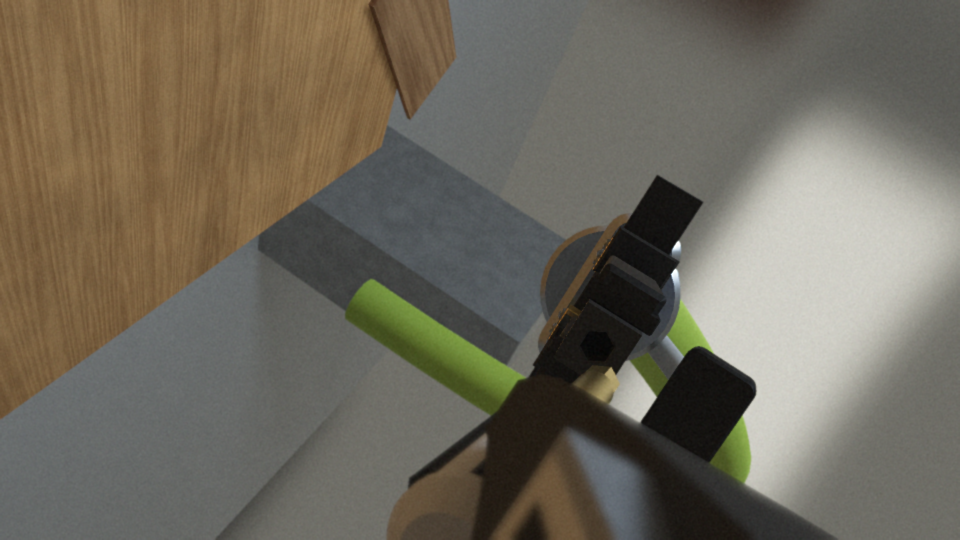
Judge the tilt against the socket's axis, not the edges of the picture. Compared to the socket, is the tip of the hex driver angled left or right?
Right.
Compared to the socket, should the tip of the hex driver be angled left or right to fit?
Left.
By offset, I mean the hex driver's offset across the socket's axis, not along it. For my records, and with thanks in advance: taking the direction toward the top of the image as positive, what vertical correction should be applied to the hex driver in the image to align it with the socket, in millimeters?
+3.5 mm
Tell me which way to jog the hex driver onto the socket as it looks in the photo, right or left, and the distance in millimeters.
Left, 2.2 millimeters
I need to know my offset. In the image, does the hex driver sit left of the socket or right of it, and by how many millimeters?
Right of it, 2.2 mm
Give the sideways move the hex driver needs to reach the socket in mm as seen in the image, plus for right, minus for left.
-2.2 mm
